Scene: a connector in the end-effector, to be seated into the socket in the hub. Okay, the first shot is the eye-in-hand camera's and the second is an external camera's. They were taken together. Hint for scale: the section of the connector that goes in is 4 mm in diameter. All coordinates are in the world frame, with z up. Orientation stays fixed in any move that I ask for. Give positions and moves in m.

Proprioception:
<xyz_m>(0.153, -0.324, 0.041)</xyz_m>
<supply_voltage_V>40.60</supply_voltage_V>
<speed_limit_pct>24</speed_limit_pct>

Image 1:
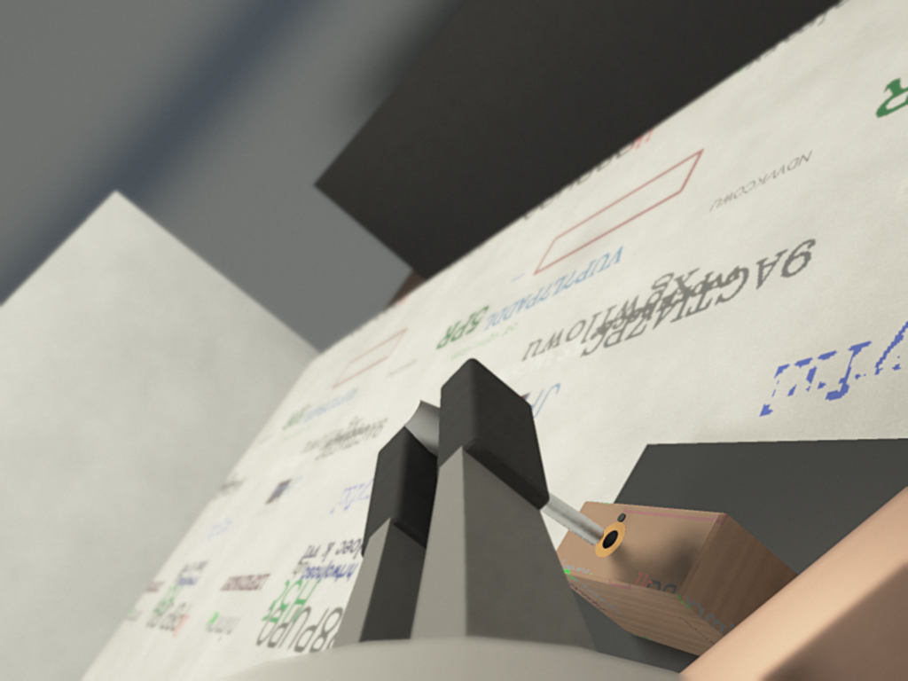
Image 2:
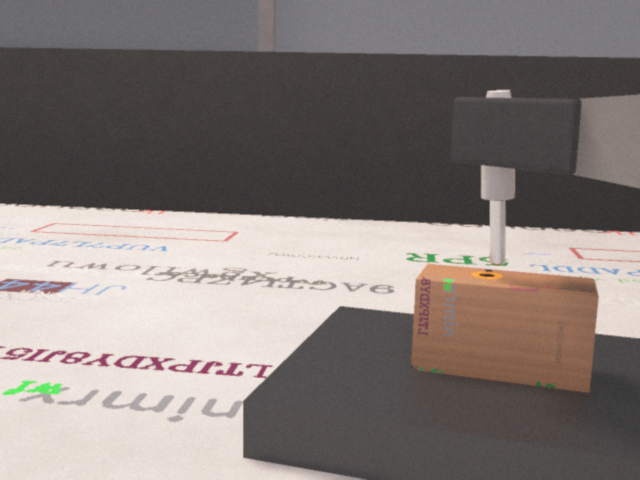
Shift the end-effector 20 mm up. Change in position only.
(0.000, 0.000, 0.020)
